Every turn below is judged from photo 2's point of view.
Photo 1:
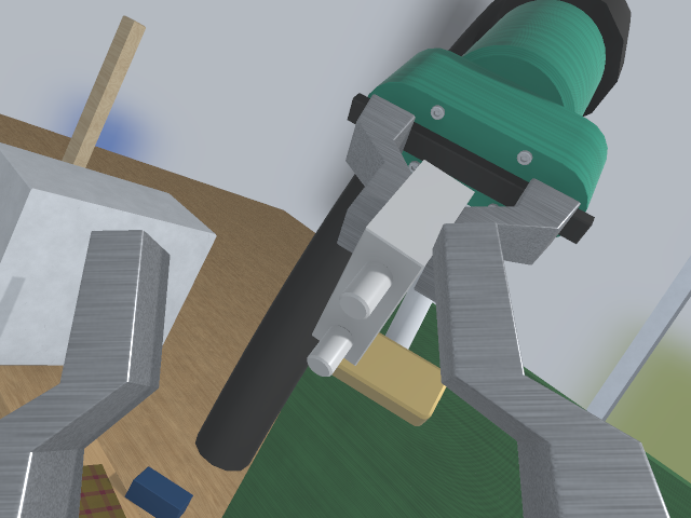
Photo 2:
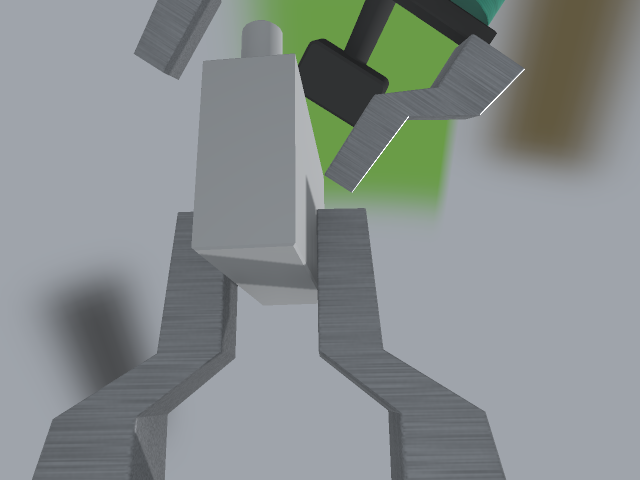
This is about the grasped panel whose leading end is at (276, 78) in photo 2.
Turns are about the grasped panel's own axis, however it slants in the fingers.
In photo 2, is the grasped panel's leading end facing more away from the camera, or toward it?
Away
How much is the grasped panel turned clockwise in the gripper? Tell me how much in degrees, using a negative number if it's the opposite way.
-5
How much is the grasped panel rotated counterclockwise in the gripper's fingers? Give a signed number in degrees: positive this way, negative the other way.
5
